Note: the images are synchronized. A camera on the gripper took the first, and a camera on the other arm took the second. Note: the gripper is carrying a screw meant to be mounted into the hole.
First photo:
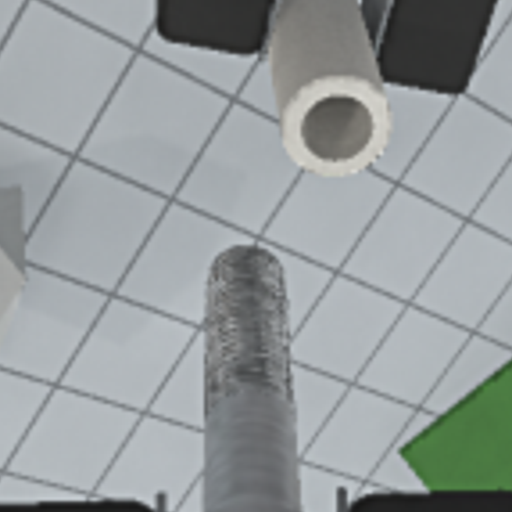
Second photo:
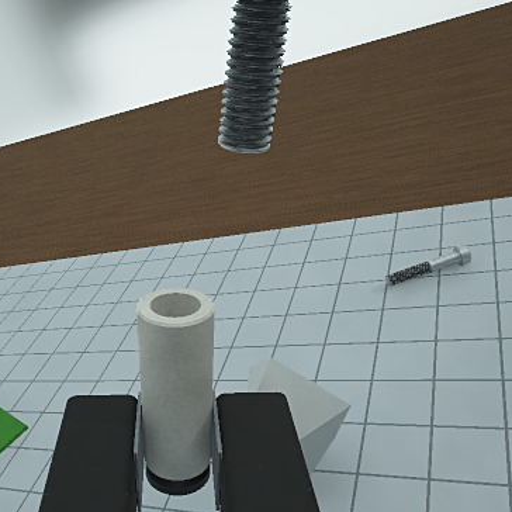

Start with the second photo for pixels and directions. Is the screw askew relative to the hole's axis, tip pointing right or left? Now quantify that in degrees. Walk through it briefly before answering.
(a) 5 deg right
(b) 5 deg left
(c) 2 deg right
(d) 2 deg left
Tip at (243, 145)
10 mm back along its center line: (253, 71)
If it were straight, that would be at (247, 70)
The difference has a component of 5.6 px right
At about 7.31 px/mm, that's 5.6 / 7.31 = 0.8 mm
Its rear end leans asin(0.8 / 10) = 5° that way, so its tip points left
Answer: b

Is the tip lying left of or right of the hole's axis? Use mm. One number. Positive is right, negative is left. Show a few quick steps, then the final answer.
Tip at (243, 145), hole at (175, 304)
Gap along the axis ≈ 23.1 mm
Pushed straight in, it lands at (236, 285)
Its miss has a component of 61.1 px right
Scale that way ≈ 6.08 px/mm
Offset = 61.1 / 6.08 = 10.0 mm
Answer: 10.0

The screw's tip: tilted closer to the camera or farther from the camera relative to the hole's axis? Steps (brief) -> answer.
If it were straight, the screw would be seen about 77° from end-on
It's seen about 73° from end-on
Its rear end leans 77 - 73 = 4° closer to the camera, so its tip points farther from the camera
Answer: farther

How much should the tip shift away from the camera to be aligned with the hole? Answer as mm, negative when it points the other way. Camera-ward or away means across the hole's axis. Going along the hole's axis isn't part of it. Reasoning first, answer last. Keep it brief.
The second photo: tip at (243, 145), hole at (175, 304)
The first photo: tip at (246, 278), hole at (337, 128)
Let g be the gap along the axis, d the offset away from the second photo's camera, and s the offset to the right in the second photo
s ≈ 10.0 mm
In the second photo it looks 23.4 mm out along the axis: 0.88 g + 0.48 d - 0.03 s = 23.4
In the first photo it looks -12.3 mm across the axis (right is positive): -0.51 d - 0.86 s = -12.3
Solving: g = 23.0 mm, d = 7.3 mm
Answer: -7.3
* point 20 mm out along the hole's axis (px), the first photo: (359, 223)
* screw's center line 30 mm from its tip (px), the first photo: (250, 449)
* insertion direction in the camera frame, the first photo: [-0.09, -0.62, 0.78]
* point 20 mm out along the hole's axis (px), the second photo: (173, 179)
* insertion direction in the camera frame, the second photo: [0.01, 0.85, 0.53]
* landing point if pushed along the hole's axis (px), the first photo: (233, 164)

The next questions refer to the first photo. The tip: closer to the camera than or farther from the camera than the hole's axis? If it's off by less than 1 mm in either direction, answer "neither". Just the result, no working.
farther

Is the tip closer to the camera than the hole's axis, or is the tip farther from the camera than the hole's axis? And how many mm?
farther, 2.1 mm

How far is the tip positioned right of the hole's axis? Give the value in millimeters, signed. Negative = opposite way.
-12.2
